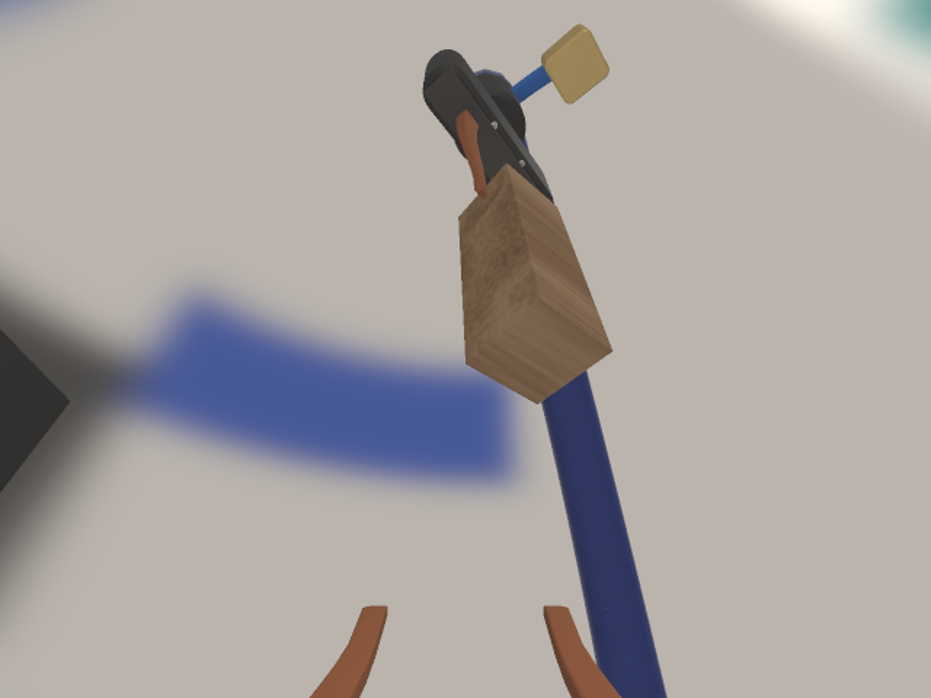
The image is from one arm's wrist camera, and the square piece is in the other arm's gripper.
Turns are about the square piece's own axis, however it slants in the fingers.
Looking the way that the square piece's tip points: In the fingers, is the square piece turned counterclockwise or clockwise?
Clockwise
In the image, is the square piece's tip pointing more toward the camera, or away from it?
Toward
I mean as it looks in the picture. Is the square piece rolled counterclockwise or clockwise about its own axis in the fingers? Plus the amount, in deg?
Counterclockwise, 11°
